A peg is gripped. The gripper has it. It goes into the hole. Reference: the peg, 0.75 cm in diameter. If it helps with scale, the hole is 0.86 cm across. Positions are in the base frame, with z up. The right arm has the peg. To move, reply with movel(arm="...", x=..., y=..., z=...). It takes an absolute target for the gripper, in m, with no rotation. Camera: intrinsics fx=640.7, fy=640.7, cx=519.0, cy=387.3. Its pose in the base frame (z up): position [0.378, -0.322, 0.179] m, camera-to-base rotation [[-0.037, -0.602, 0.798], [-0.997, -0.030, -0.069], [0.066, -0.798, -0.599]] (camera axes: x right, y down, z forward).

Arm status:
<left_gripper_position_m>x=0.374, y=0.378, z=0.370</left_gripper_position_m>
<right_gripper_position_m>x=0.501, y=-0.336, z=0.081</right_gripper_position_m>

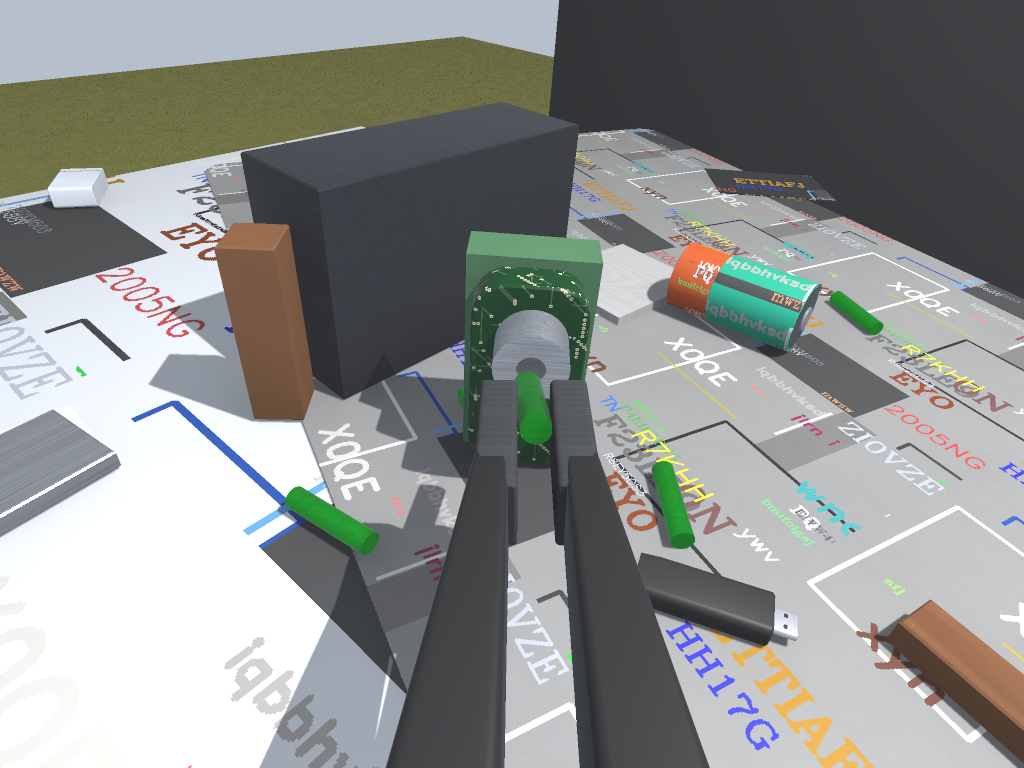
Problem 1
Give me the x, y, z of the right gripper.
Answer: x=0.501, y=-0.336, z=0.081
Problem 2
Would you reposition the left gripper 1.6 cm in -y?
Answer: movel(arm="left", x=0.374, y=0.362, z=0.370)
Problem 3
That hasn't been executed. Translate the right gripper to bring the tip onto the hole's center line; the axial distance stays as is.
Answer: movel(arm="right", x=0.501, y=-0.337, z=0.080)
